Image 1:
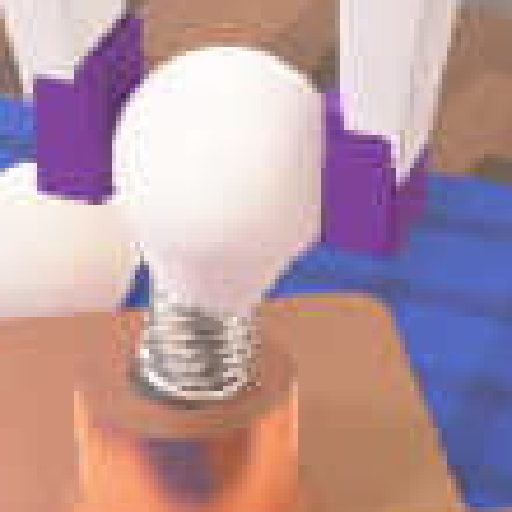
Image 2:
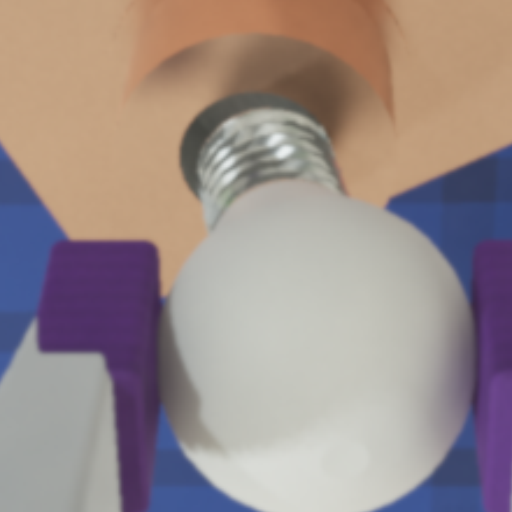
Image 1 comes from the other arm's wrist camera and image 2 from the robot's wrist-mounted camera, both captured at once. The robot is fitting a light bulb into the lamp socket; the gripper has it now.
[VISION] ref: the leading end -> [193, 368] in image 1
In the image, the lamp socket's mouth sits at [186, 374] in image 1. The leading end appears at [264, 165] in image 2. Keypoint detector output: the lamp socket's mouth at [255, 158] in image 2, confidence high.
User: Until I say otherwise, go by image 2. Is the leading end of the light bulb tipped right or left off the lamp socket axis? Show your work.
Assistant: Leading end at [264, 165]
30 mm back along its center line: [315, 352]
If it were straight, that would be at [256, 354]
The difference has a component of 59.3 px right
At about 11.91 px/mm, that's 59.3 / 11.91 = 5.0 mm
Its back end leans asin(5.0 / 30) = 10° that way, so its leading end points left
Final answer: Left
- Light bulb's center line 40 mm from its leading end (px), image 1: [240, 93]
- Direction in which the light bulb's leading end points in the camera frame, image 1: [-0.21, 0.72, 0.66]
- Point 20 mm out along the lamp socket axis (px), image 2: [249, 276]
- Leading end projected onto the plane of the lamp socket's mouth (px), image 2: [265, 158]
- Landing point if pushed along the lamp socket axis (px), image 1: [193, 376]
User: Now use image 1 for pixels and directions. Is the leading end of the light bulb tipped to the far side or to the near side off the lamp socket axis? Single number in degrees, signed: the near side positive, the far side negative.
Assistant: -3
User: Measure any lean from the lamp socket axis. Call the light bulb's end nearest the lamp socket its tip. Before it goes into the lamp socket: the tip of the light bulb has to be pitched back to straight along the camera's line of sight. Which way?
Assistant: Toward the lens
